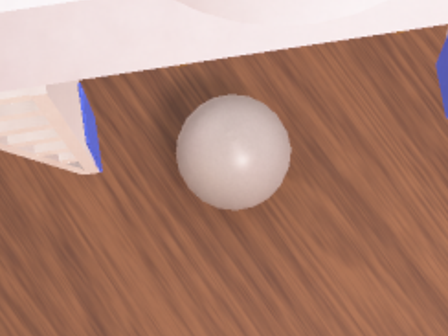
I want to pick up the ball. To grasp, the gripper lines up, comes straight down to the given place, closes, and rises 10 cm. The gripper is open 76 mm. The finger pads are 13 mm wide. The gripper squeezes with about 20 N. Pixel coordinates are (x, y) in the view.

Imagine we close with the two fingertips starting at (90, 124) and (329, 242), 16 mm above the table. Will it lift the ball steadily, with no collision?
Yes
